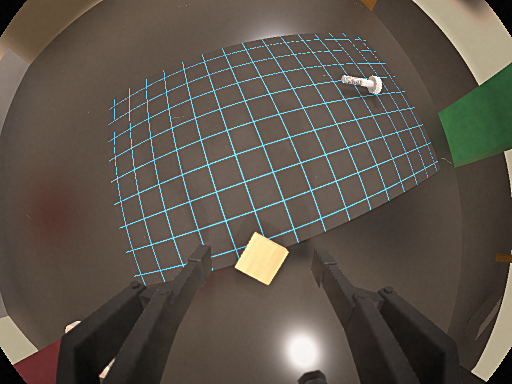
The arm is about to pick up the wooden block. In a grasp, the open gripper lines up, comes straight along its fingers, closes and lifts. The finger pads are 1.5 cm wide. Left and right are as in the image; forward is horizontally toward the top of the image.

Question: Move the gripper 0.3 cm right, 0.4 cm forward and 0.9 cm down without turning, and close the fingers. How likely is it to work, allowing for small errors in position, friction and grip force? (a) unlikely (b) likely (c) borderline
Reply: b
